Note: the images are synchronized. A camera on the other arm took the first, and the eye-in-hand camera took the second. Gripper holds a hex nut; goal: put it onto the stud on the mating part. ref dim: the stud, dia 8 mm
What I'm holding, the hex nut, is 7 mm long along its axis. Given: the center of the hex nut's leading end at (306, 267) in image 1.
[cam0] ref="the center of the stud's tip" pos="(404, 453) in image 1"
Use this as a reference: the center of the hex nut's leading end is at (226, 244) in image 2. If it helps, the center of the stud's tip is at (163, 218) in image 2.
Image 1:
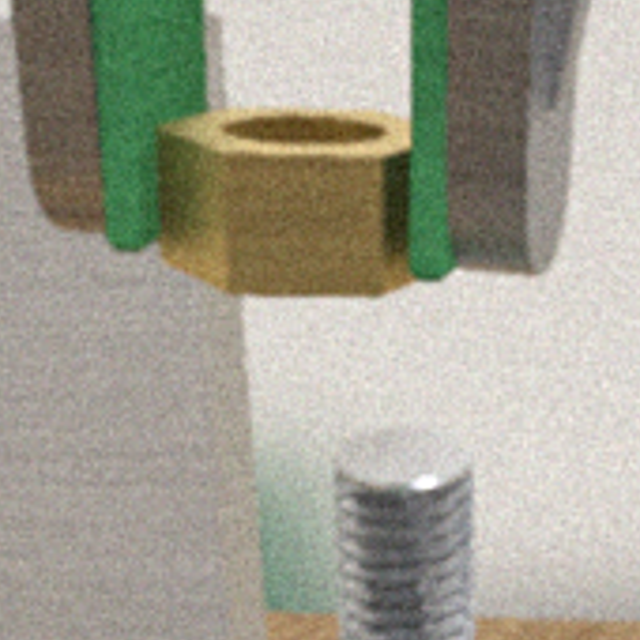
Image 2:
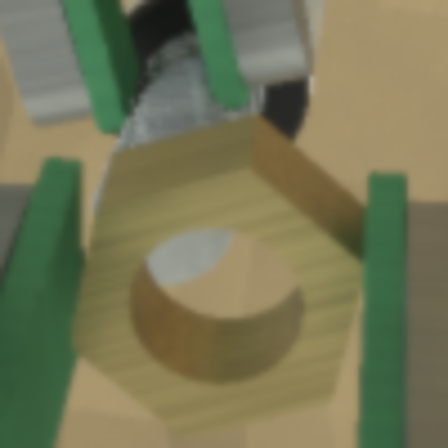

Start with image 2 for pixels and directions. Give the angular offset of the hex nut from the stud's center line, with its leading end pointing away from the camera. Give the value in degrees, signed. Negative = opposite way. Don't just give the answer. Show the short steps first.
If it were straight, the hex nut would be seen about 20° from end-on
It's seen about 26° from end-on
Its rear end leans 26 - 20 = 6° further from the camera, so its leading end points nearer to the camera
=> -6
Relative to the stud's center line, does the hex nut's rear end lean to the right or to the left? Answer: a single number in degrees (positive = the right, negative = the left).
2
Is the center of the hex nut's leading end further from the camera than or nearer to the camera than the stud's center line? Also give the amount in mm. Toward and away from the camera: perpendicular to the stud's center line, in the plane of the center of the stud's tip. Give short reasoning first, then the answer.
Image 2: leading end at (226, 244), stud at (163, 218)
Image 1: leading end at (306, 267), stud at (404, 453)
Let g be the gap along the axis, d the offset away from image 2's camera, and s the offset to the right in image 2
s ≈ 3.5 mm
In image 2 it looks 0.3 mm out along the axis: 0.33 g + 0.94 d - 0.04 s = 0.3
In image 1 it looks 9.5 mm out along the axis: 0.91 g + 0.36 d + 0.22 s = 9.5
Solving: g = 10.9 mm, d = -3.4 mm
=> nearer, 3.4 mm
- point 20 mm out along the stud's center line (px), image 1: (396, 81)
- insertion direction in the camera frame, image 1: [-0.02, 0.83, 0.55]
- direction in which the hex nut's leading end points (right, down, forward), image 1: [-0.04, 0.89, 0.45]
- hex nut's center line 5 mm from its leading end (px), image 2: (219, 290)
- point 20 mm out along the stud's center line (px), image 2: (120, 356)
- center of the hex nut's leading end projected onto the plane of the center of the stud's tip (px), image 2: (241, 177)
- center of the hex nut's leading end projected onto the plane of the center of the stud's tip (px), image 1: (316, 463)
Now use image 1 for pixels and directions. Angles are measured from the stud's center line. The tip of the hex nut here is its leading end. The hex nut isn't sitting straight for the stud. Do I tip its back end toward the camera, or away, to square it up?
Toward
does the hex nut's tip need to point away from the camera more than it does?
yes
